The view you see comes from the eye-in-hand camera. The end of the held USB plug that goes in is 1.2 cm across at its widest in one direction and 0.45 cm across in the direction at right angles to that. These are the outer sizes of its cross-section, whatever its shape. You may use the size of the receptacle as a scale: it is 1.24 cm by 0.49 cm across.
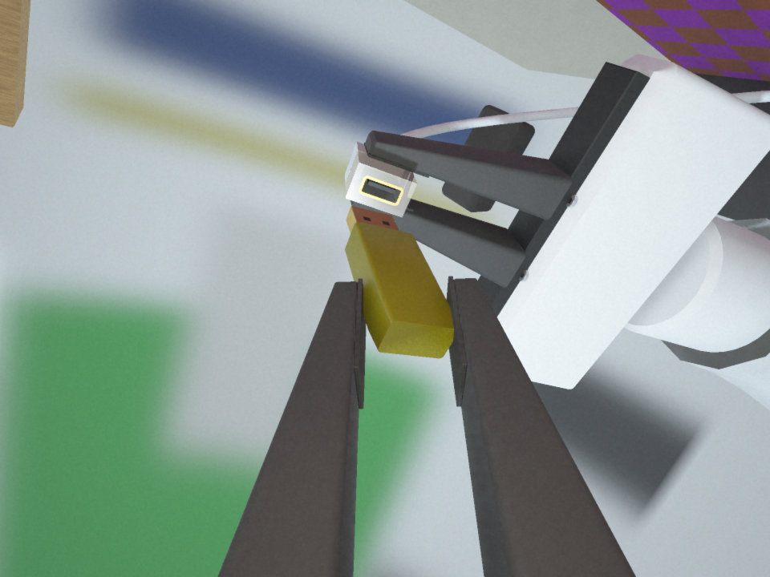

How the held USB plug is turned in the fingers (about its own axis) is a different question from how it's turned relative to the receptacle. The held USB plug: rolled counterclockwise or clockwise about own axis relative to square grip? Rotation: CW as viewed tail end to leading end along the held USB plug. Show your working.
Across its leading end, its midline runs from (348, 212) to (389, 222)
Square in the fingers, that would run from (347, 220) to (390, 214)
So it's rolled about 23° clockwise
Answer: clockwise

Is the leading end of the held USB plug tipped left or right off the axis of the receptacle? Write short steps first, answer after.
Leading end at (369, 217)
30 mm back along its center line: (396, 285)
If it were straight, that would be at (376, 276)
The difference has a component of 18.6 px right
At about 4.63 px/mm, that's 18.6 / 4.63 = 4.0 mm
Its tail end leans asin(4.0 / 30) = 8° that way, so its leading end points left
Answer: left

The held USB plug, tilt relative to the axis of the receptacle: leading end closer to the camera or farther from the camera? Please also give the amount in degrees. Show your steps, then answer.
Leading end at (369, 217)
30 mm back along its center line: (396, 285)
If it were straight, that would be at (376, 276)
The difference has a component of 14.2 px farther from the camera
At about 3.9 px/mm, that's 14.2 / 3.9 = 3.6 mm
Its tail end leans asin(3.6 / 30) = 7° that way, so its leading end points closer to the camera
Answer: closer, 7 degrees

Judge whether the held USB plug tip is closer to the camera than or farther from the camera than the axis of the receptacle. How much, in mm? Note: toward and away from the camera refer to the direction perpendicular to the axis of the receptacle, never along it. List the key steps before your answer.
Leading end at (369, 217), receptacle at (381, 191)
Gap along the axis ≈ 29.7 mm
Pushed straight in, it lands at (364, 178)
Its miss has a component of 14.7 px closer to the camera
Scale that way ≈ 2.96 px/mm
Offset = 14.7 / 2.96 = 5.0 mm
Answer: closer, 5.0 mm

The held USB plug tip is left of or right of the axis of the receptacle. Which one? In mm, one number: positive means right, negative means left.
-4.8
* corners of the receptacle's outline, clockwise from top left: (366, 177), (401, 190), (395, 203), (360, 191)
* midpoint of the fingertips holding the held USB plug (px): (405, 299)
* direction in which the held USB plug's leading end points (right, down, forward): [-0.23, -0.61, 0.76]
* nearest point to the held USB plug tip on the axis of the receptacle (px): (389, 231)
